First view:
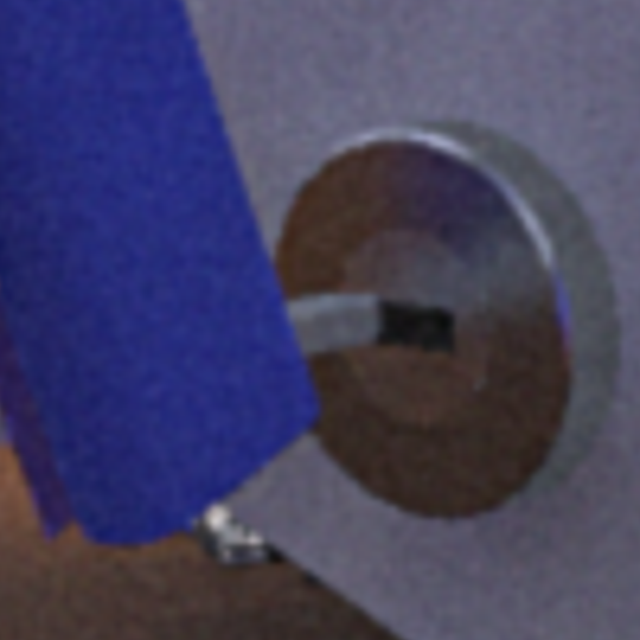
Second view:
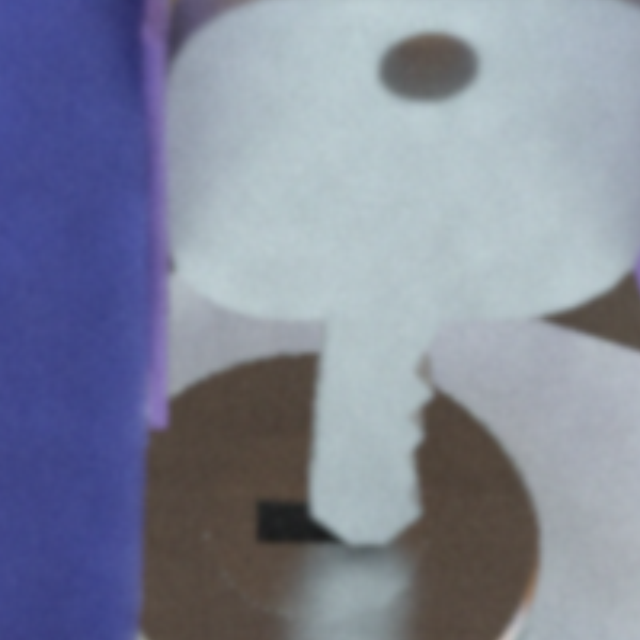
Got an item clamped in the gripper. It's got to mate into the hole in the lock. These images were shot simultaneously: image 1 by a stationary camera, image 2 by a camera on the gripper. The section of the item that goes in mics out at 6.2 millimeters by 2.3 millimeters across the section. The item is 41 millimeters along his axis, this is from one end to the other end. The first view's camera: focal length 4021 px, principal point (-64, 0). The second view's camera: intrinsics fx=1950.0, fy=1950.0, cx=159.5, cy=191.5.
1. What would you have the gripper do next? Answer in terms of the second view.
Swing the item's back end 2° away from the camera, pivoting on its tip. Shift the item 2.6 mm left and 0.6 mm away from the camera. Then slide it straight in.
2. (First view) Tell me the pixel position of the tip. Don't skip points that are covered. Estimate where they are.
(368, 312)
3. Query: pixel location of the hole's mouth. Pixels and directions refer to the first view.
(412, 326)
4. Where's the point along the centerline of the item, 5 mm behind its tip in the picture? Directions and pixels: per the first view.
(314, 322)
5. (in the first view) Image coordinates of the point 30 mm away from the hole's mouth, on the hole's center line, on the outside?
(67, 415)
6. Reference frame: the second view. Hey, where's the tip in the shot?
(365, 525)
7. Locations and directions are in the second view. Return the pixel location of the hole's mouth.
(317, 522)
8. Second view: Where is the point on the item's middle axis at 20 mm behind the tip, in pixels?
(393, 300)
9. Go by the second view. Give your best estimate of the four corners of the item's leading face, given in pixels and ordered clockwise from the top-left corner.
(347, 506), (381, 506), (384, 543), (349, 543)
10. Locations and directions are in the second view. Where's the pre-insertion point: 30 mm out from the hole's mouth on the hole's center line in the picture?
(340, 139)
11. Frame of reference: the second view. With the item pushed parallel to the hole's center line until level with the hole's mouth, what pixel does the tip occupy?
(364, 536)
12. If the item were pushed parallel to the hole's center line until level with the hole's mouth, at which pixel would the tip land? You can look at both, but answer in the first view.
(380, 309)
